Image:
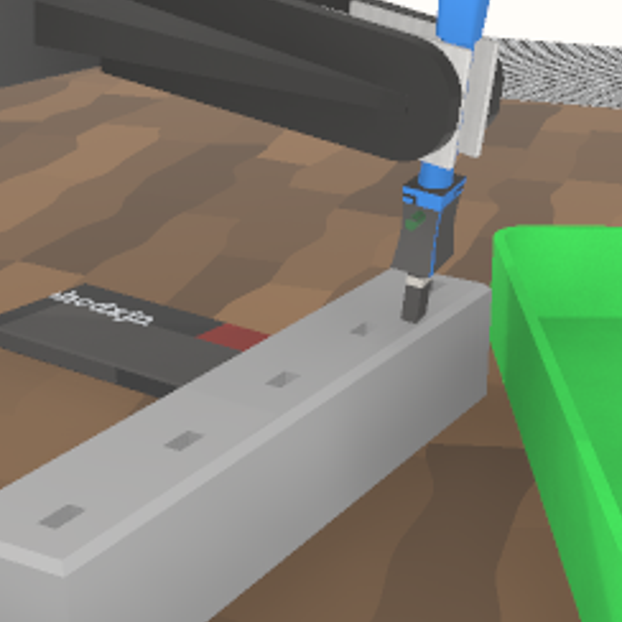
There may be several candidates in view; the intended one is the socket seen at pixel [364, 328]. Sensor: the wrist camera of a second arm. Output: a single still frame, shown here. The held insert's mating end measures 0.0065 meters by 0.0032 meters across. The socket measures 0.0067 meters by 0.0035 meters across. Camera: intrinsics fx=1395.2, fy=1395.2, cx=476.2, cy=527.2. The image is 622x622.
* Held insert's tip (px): (413, 316)
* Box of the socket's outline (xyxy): [348, 321, 380, 335]
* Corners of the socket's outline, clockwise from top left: (348, 332), (365, 321), (380, 325), (363, 335)
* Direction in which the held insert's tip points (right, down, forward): [-0.17, 0.84, 0.51]
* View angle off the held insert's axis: 67.1°
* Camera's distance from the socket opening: 27.3 cm
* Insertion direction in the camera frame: [-0.04, 0.87, 0.48]
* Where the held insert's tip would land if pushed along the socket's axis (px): (413, 318)
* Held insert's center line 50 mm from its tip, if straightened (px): (419, 54)
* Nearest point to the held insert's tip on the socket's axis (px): (364, 326)
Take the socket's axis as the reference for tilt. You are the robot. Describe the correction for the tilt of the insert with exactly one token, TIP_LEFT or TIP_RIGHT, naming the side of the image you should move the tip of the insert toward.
TIP_RIGHT
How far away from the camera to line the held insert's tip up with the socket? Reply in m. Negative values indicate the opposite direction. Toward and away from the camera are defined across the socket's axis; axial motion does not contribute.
-0.006
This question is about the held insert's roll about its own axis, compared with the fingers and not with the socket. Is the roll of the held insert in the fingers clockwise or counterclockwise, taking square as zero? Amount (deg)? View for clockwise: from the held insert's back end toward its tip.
Unclear from this view: probably between 1.0° counterclockwise and 37.0° counterclockwise. I'd look again from closer, or from another side.
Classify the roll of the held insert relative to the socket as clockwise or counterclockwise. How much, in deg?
Can't tell exactly from this view: somewhere between 5.0° clockwise and 31.0° counterclockwise. I'd look again from closer, or from another side.
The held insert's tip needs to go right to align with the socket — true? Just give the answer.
No
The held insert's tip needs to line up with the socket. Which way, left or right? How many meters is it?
Left, 0.009 m
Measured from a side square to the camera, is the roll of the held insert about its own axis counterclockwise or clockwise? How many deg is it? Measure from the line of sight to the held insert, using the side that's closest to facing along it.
Can't tell exactly from this view: somewhere between 37.0° clockwise and 0.0°. I'd look again from closer, or from another side.
